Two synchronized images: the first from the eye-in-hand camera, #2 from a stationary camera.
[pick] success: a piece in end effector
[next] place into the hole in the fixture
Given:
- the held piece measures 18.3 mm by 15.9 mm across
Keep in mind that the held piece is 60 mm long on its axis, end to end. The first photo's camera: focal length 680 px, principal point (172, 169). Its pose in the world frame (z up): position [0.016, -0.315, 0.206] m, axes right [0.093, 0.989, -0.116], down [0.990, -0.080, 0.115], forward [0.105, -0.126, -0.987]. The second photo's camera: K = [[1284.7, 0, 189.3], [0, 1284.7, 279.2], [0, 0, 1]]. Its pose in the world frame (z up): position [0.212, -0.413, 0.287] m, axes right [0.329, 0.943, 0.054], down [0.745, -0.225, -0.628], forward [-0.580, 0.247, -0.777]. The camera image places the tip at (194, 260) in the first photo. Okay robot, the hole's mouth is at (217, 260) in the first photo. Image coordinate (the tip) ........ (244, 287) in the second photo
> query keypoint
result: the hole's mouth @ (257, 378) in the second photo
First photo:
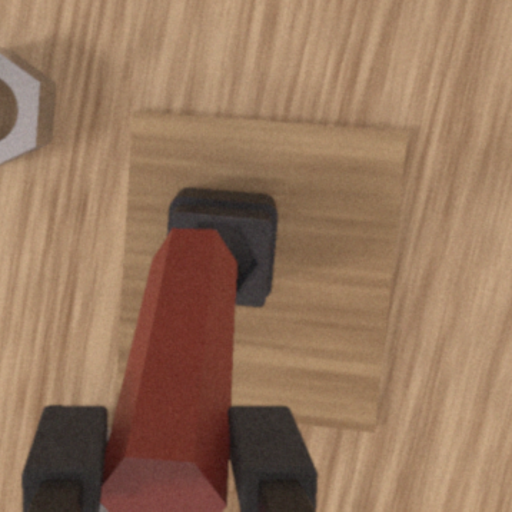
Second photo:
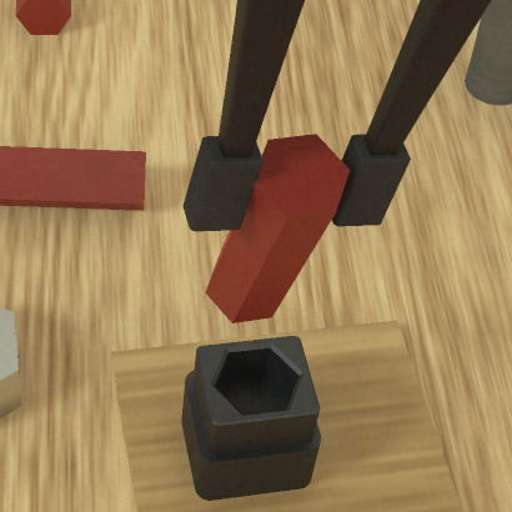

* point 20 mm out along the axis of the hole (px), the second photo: (265, 328)
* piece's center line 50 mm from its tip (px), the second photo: (290, 197)
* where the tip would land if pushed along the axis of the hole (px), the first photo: (203, 234)
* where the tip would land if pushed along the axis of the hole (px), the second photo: (235, 358)

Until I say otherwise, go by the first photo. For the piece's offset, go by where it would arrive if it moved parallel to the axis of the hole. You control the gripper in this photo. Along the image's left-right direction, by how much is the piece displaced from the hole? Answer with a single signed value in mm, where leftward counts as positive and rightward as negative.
+3.7 mm

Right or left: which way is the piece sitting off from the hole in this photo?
left
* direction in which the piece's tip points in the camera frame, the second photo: [-0.13, 0.34, 0.93]

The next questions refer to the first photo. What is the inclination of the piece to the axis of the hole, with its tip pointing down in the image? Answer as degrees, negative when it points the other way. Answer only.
-19

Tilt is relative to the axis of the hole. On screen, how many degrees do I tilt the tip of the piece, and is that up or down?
19°, down
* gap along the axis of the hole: 27.5 mm

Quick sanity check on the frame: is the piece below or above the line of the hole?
Above
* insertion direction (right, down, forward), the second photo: [-0.05, 0.63, 0.78]

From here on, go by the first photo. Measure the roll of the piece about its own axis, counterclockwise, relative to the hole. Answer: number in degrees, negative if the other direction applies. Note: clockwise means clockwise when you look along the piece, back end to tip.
+3

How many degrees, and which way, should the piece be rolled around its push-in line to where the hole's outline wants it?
3° clockwise.
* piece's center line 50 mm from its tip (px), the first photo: (168, 445)
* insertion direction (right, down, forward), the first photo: [0.12, -0.12, 0.99]
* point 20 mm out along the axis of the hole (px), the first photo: (213, 282)

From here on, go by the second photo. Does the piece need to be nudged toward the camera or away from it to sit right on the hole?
Toward it

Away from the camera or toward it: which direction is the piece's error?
Away from the camera.
